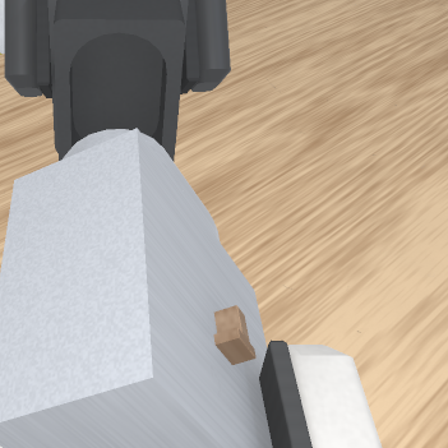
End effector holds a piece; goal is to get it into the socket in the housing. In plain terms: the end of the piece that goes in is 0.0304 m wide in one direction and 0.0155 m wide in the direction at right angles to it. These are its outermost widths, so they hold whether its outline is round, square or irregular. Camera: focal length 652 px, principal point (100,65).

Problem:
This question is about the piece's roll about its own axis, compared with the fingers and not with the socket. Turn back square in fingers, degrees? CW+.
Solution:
+30°

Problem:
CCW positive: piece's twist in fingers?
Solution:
+30°

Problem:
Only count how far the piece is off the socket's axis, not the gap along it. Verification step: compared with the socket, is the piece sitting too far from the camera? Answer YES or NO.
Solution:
YES

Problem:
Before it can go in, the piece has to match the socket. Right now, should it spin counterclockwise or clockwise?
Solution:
clockwise

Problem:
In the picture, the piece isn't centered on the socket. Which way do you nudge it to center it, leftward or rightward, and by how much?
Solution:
Leftward, 3 mm

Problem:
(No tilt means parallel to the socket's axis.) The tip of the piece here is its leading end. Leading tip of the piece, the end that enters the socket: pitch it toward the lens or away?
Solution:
Away

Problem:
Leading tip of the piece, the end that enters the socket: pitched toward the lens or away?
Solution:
Toward the lens

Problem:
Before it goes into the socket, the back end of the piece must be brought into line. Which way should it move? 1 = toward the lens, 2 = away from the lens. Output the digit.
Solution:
1
